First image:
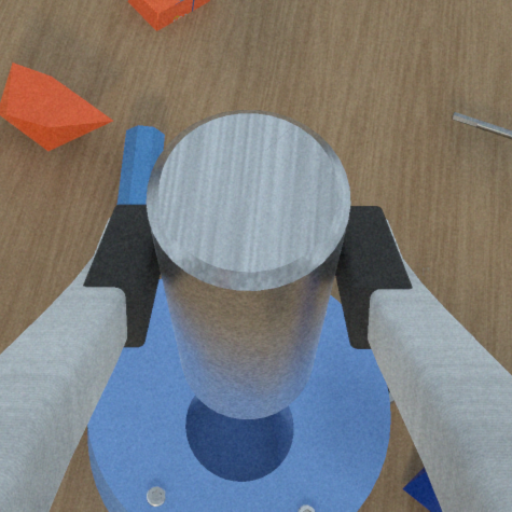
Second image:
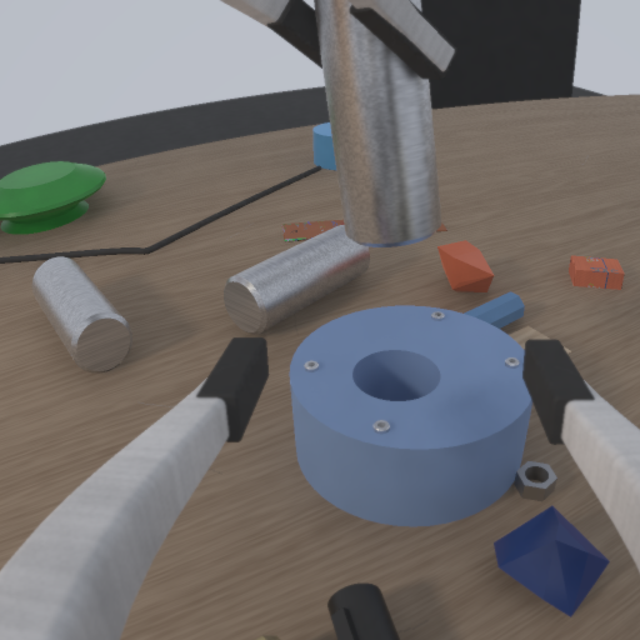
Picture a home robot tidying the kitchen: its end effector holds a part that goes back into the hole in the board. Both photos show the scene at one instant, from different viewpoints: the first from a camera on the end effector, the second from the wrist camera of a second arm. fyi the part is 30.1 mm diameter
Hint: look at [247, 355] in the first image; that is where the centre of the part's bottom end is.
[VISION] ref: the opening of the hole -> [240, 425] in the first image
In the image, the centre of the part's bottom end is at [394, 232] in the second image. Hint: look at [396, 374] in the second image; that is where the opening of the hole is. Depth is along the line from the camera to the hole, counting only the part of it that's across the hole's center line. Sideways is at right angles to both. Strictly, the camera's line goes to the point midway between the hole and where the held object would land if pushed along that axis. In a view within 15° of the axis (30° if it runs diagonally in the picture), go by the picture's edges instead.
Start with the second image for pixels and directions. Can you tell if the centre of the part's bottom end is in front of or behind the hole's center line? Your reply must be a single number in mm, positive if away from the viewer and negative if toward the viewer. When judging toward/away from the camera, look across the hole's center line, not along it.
5
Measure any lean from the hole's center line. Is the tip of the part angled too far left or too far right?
Too far right
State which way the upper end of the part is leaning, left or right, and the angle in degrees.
Left, 7.5 degrees
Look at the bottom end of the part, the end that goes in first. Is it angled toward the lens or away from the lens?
toward
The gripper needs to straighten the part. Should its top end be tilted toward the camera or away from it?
toward
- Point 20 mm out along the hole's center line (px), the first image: [250, 404]
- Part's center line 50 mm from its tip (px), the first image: [247, 270]
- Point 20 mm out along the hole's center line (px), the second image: [398, 324]
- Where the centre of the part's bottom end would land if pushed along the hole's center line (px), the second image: [390, 365]
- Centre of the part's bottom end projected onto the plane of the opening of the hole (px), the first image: [221, 416]
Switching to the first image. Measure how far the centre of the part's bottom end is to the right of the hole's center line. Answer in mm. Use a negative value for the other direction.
-6
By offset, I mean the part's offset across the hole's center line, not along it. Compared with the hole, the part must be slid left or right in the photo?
Right
